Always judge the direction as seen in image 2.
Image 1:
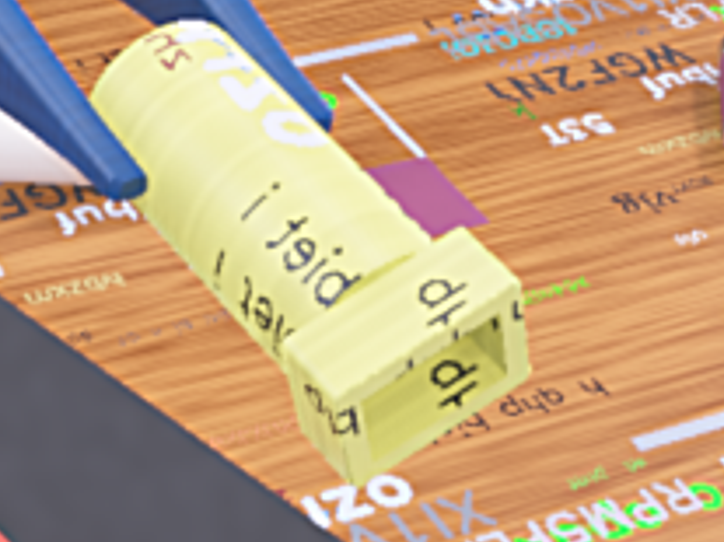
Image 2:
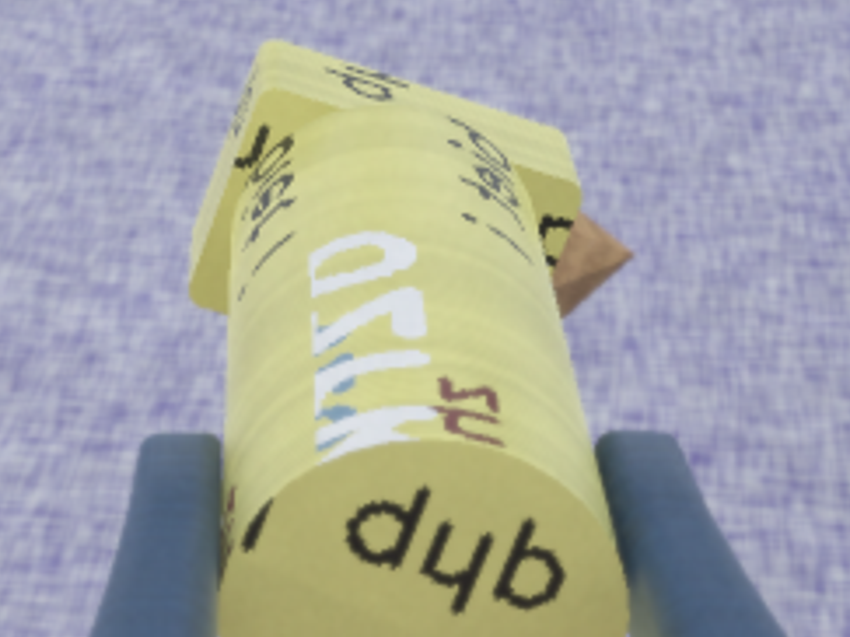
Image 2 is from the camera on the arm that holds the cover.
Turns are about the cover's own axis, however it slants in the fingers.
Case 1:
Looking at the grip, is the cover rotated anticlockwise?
no
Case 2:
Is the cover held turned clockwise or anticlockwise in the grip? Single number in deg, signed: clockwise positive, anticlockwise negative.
19
